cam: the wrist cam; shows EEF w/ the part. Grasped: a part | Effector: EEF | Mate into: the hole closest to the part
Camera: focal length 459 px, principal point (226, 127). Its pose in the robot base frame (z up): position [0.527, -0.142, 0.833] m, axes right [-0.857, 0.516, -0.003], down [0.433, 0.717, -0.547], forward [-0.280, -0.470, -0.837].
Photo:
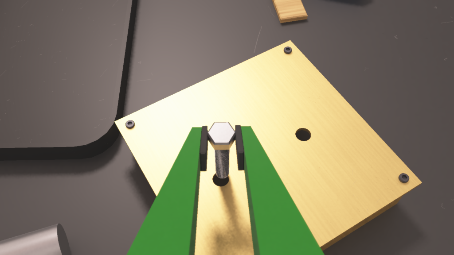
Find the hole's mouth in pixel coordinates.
(220, 178)
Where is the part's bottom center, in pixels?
(222, 172)
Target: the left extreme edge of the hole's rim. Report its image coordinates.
(212, 179)
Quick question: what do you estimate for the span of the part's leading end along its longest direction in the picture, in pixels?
14 px
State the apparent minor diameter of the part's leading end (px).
12 px
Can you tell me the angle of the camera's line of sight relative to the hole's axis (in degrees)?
27°
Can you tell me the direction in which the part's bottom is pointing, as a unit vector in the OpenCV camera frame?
[0.00, 0.49, 0.87]
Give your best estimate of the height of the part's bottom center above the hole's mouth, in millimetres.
2.0 mm
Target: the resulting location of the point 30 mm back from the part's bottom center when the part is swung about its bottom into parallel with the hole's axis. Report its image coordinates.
(221, 135)
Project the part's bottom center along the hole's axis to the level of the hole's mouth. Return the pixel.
(222, 174)
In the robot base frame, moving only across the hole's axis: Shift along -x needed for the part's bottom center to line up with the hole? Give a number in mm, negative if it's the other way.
-1.7
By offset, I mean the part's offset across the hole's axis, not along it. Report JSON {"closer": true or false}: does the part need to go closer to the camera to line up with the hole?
{"closer": true}
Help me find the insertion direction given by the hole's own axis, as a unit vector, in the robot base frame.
[0.00, 0.00, -1.00]
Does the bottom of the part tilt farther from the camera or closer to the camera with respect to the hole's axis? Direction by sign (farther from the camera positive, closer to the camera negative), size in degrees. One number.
4
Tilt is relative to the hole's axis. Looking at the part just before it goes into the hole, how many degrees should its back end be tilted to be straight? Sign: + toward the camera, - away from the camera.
-4°
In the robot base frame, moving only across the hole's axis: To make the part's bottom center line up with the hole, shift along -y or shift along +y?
+y
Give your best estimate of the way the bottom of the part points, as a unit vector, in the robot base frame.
[-0.03, -0.06, -1.00]
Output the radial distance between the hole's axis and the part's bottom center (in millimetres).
2.2 mm
